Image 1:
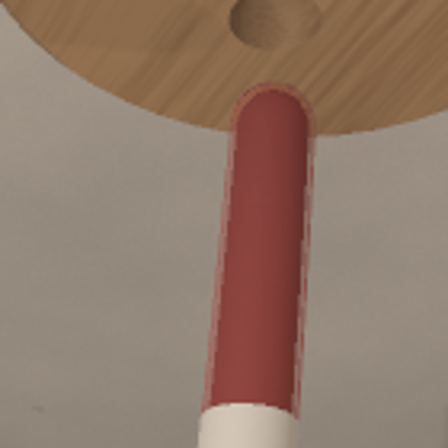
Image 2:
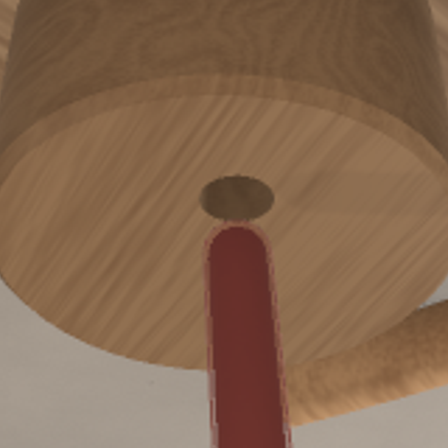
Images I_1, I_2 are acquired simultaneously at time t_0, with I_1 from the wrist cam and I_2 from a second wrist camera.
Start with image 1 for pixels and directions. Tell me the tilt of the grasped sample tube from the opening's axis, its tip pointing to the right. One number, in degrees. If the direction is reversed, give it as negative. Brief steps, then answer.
Tip at x=275, y=89
30 mm back along its center line: x=254, y=362
If it were straight, that would be at x=274, y=350
The difference has a component of 20.2 px to the left
At about 11.5 px/mm, that's 20.2 / 11.5 = 1.8 mm
Its tail end leans asin(1.8 / 30) = 3° that way, so its tip points to the right
=> 3
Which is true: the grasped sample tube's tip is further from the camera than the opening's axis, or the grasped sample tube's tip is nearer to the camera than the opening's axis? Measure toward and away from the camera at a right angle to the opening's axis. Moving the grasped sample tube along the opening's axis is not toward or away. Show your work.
Image 1: tip at x=275, y=89, opening at x=275, y=20
Image 2: tip at x=235, y=228, opening at x=236, y=199
Let g be the gap along the axis, d the offset away from image 1's camera, and s the offset to the right in image 1
s ≈ 0.0 mm
In image 1 it looks 7.0 mm out along the axis: 0.73 g + 0.68 d = 7.0
In image 2 it looks 3.6 mm out along the axis: 0.78 g - 0.62 d + 0.03 s = 3.6
Solving: g = 6.9 mm, d = 2.9 mm
=> Further
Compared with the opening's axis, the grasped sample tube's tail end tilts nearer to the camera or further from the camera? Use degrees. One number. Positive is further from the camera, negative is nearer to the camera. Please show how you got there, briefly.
Tip at x=275, y=89
30 mm back along its center line: x=254, y=362
If it were straight, that would be at x=274, y=350
The difference has a component of 13.6 px further from the camera
At about 5.42 px/mm, that's 13.6 / 5.42 = 2.5 mm
Its tail end leans asin(2.5 / 30) = 5° that way, so its tip points nearer to the camera
=> 5
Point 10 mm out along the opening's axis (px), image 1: x=275, y=95
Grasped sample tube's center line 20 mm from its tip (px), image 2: x=245, y=359
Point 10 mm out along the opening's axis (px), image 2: x=236, y=262
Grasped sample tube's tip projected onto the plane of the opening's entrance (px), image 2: x=235, y=185
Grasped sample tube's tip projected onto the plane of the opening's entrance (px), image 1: x=275, y=38
